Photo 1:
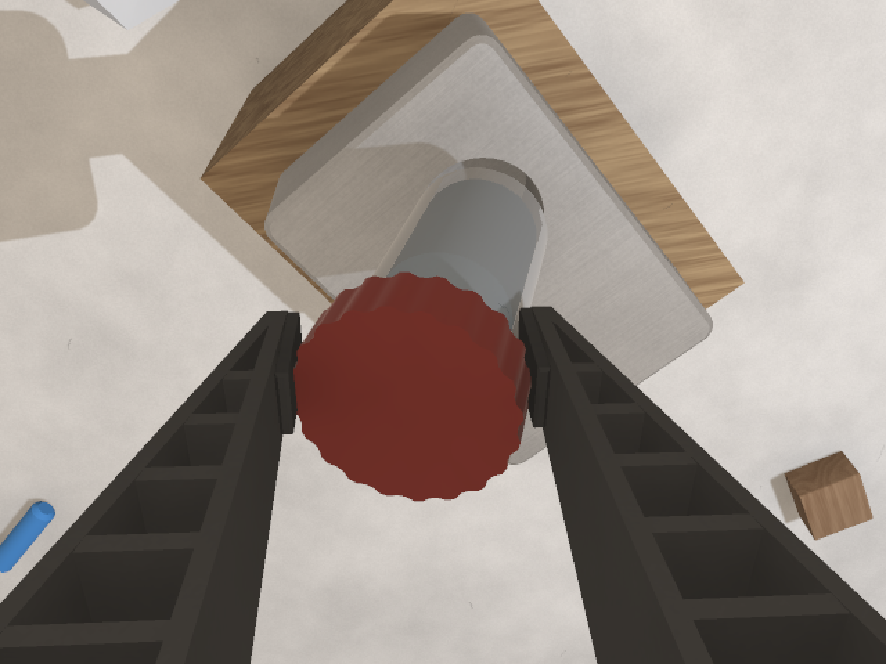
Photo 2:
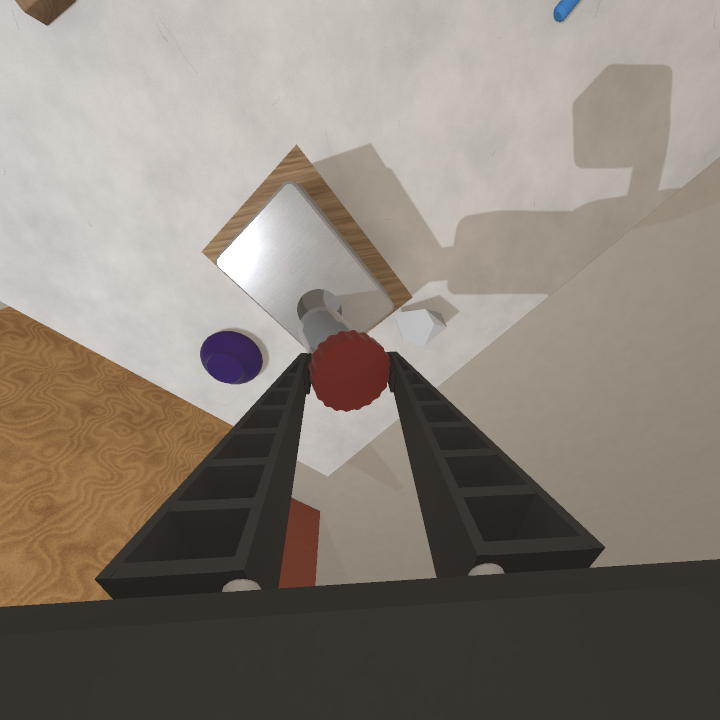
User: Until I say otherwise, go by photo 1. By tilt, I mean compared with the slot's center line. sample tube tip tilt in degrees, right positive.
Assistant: 16

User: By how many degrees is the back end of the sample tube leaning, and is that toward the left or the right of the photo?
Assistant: 16°, toward the left.

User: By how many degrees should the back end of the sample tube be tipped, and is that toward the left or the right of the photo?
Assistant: 16°, toward the right.

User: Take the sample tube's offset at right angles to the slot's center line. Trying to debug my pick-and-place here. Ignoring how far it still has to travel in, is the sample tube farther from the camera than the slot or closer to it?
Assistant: Closer

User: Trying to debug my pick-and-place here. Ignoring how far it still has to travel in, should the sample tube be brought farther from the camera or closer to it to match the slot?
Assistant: Farther

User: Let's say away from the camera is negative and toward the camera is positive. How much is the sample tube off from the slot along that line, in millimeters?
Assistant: +5.1 mm

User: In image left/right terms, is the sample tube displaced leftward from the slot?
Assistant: Yes

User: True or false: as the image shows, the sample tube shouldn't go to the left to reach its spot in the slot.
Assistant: True

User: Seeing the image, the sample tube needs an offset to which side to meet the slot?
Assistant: The right
